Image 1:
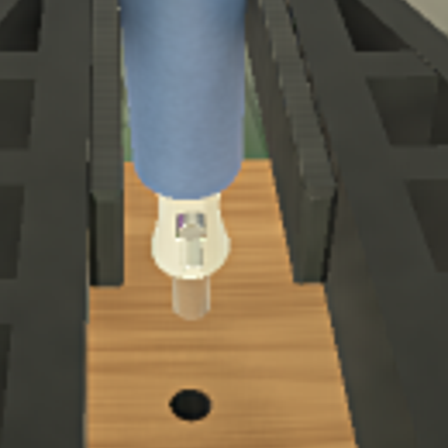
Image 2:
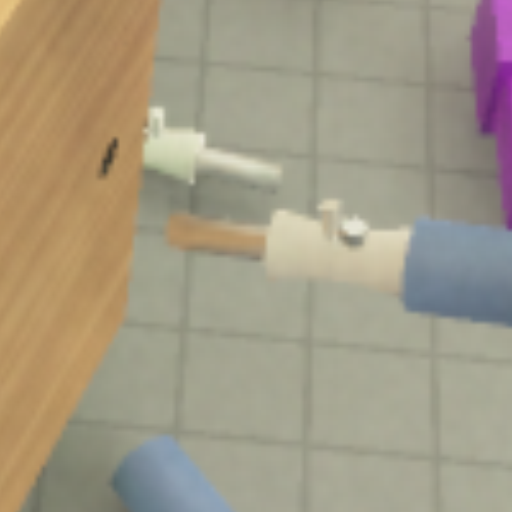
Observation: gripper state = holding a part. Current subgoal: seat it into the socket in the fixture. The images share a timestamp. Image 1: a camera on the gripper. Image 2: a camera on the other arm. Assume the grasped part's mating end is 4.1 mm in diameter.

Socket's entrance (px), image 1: (190, 405)
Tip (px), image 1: (191, 304)
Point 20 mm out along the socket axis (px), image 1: (200, 277)
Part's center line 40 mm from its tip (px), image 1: (185, 63)
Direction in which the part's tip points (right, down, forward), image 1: [0.07, 0.71, 0.70]
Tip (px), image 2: (171, 229)
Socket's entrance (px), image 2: (108, 159)
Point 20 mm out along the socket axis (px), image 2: (280, 221)
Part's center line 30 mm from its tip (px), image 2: (440, 268)
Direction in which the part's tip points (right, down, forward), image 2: [-0.92, -0.14, 0.36]
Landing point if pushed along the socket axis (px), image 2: (103, 204)
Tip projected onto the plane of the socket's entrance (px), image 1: (188, 353)

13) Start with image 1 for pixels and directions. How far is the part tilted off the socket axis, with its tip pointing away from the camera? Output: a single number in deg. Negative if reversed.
+14

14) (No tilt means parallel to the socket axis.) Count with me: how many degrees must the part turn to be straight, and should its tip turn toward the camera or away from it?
14 degrees, toward the camera.

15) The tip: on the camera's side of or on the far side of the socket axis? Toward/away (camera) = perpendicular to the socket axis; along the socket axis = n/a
Far side

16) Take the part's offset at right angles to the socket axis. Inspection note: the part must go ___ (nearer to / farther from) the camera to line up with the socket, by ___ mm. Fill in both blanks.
Nearer to, 7 mm

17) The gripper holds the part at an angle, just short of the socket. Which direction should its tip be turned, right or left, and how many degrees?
Left, 3 degrees

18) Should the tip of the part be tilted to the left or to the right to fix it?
The tip should be tilted to the left.

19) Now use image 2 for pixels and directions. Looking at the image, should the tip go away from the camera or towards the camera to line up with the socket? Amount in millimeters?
Towards, 6 mm

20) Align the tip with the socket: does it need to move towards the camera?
Yes
